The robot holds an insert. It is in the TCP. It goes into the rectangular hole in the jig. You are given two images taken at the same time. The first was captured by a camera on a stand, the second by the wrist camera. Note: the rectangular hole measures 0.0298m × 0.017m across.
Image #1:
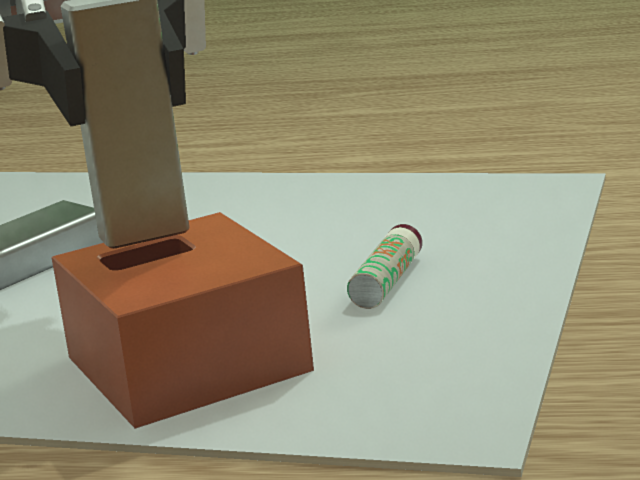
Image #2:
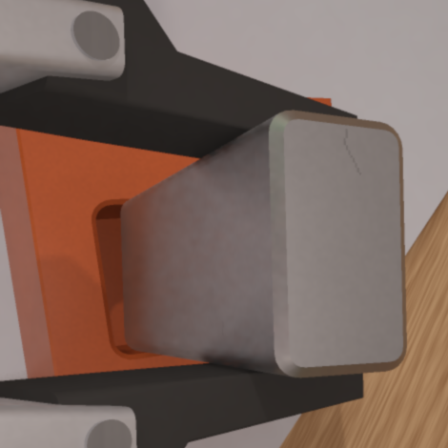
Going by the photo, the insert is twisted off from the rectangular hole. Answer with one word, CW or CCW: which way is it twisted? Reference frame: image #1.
CW
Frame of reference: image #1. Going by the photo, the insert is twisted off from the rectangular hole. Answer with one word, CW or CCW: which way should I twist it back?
CCW
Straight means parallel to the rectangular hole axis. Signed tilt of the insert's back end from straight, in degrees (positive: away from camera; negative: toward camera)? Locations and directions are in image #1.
+2°
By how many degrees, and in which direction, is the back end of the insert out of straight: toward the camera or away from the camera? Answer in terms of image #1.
2°, away from the camera
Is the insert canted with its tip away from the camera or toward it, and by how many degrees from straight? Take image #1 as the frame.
Tip toward the camera, 2°
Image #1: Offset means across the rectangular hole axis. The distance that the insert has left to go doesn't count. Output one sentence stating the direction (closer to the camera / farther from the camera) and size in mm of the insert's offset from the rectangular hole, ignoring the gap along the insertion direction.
The insert is 1.0 mm closer to the camera.
